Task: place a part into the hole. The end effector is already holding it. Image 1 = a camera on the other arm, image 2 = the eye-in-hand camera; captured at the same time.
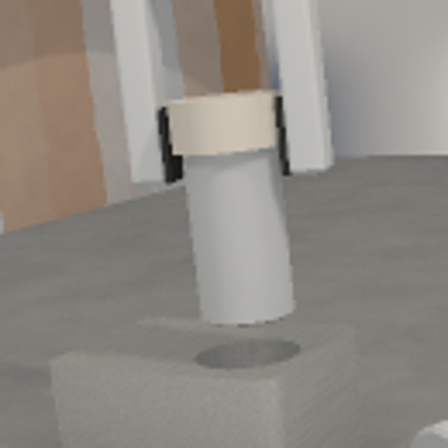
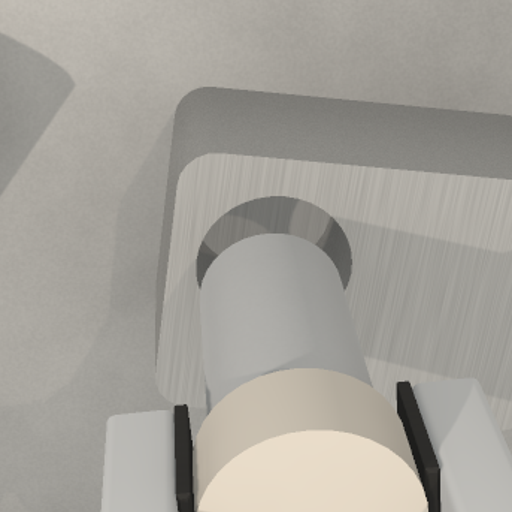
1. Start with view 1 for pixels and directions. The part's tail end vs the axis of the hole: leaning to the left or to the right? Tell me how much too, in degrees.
0°
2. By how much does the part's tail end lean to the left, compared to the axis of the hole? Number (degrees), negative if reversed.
0
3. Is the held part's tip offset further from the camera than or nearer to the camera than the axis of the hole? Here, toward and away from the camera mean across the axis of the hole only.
nearer
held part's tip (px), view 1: (248, 316)
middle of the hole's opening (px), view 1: (247, 353)
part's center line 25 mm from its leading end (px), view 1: (238, 228)
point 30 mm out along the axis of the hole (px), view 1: (236, 249)
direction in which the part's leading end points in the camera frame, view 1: [0.11, 0.97, 0.20]
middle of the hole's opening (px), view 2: (274, 267)
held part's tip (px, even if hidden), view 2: (270, 294)
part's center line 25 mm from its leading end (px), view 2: (284, 371)
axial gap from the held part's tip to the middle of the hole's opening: 11 mm
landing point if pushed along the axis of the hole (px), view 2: (265, 265)
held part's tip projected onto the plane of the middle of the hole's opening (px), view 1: (252, 354)
